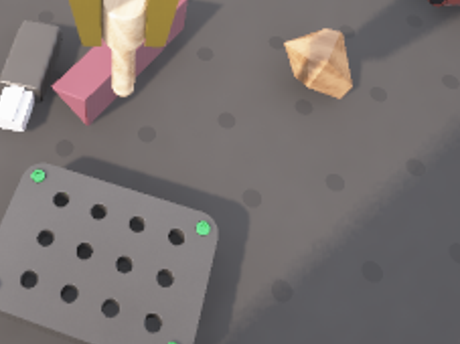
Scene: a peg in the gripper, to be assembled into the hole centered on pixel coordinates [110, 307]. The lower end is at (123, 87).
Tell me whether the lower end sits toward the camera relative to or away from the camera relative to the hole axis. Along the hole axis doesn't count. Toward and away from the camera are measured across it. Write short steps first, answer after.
Lower end at (123, 87), hole at (110, 307)
Gap along the axis ≈ 69.6 mm
Pushed straight in, it lands at (123, 190)
Its miss has a component of 116.3 px away from the camera
Scale that way ≈ 3.13 px/mm
Offset = 116.3 / 3.13 = 37.2 mm
So: away
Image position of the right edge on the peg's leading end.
(134, 87)
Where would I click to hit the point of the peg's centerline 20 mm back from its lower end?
(123, 38)
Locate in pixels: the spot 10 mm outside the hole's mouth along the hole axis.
(110, 301)
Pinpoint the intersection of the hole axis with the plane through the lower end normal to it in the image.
(105, 243)
